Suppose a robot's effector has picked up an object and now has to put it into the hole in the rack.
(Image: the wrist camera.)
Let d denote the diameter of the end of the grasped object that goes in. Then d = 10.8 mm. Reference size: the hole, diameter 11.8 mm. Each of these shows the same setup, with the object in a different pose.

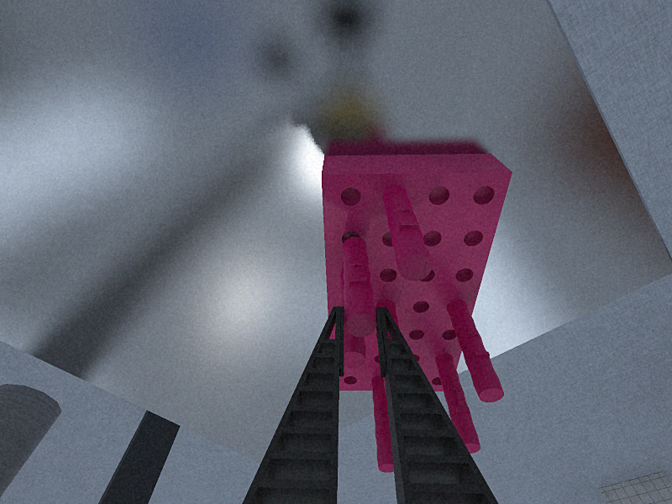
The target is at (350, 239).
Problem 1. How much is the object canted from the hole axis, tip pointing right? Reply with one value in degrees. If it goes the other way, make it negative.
-1

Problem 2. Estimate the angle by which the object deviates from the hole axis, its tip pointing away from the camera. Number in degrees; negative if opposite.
5

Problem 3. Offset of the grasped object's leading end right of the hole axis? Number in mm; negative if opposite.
2
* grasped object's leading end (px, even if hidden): (354, 242)
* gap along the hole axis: 3 mm

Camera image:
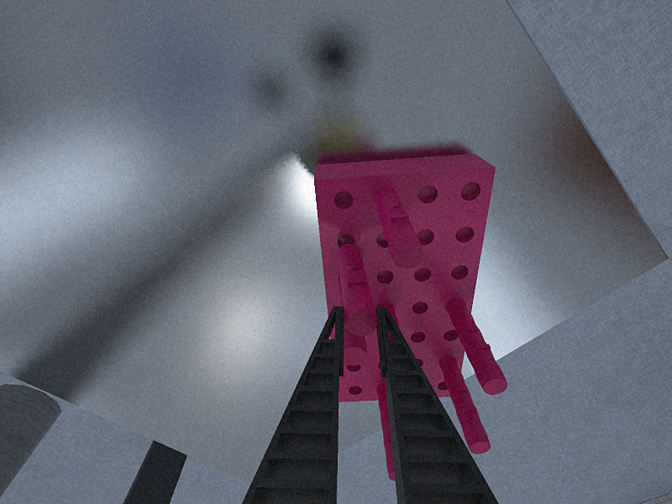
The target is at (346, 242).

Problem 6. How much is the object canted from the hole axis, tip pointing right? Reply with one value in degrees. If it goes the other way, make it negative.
-2

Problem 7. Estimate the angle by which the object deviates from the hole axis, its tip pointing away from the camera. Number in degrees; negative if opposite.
5

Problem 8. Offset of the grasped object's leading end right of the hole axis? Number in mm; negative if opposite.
1
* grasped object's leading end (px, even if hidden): (348, 249)
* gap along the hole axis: 8 mm

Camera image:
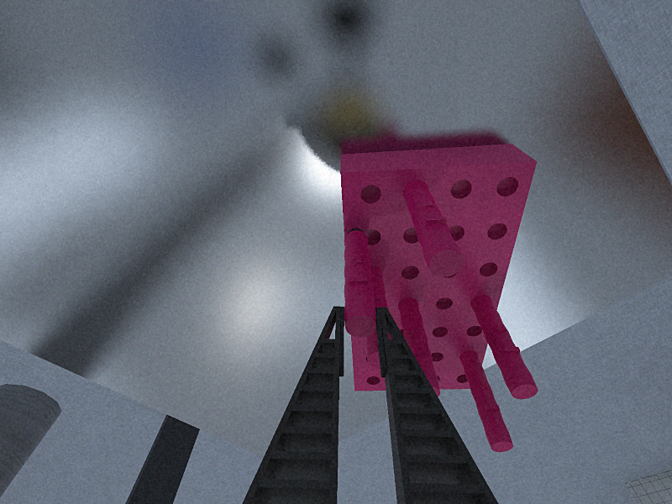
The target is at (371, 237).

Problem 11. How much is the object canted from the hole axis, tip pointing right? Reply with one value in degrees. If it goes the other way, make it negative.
0

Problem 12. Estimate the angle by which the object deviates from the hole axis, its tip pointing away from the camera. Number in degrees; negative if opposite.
0

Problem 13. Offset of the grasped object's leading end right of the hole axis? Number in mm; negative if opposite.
-10
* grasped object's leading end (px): (355, 235)
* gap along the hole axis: 2 mm

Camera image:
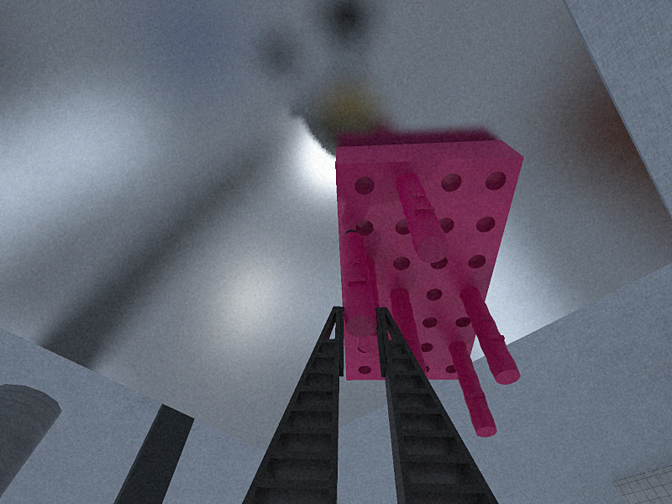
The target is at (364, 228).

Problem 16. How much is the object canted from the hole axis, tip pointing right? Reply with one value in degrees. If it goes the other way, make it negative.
-3

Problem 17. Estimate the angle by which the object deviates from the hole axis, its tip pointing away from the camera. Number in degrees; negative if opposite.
1

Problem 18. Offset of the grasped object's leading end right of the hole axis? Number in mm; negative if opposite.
-9
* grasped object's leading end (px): (351, 236)
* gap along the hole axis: 11 mm

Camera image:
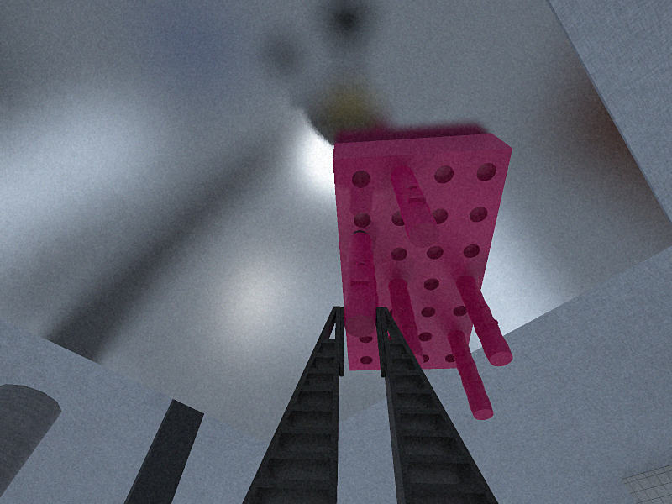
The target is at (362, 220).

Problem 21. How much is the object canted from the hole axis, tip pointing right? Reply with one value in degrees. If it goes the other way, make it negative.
2

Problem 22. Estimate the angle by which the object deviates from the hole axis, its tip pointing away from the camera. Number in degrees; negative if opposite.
2

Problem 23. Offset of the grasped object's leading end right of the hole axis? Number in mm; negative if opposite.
-2
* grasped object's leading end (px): (359, 237)
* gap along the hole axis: 22 mm

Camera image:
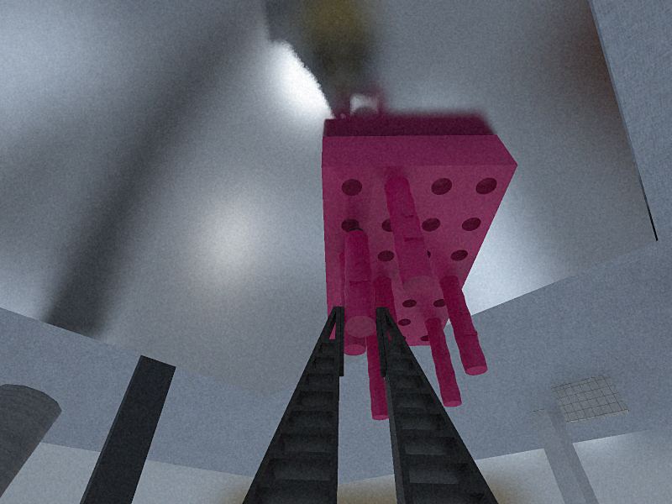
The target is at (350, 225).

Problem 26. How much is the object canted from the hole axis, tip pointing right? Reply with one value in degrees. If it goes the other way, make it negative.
1

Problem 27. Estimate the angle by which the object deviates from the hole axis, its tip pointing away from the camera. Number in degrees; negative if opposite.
13

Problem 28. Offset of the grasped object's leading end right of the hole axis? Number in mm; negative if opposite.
3
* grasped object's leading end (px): (356, 234)
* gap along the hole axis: 8 mm

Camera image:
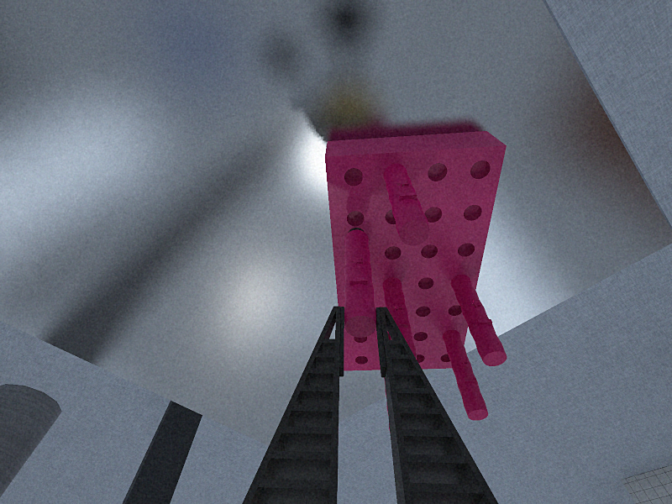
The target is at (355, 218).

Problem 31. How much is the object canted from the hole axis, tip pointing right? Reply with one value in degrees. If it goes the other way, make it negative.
0

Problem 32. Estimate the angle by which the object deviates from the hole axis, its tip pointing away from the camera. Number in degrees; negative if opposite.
0

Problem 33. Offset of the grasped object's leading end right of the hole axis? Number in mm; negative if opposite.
0
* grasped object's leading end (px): (356, 234)
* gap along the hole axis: 21 mm
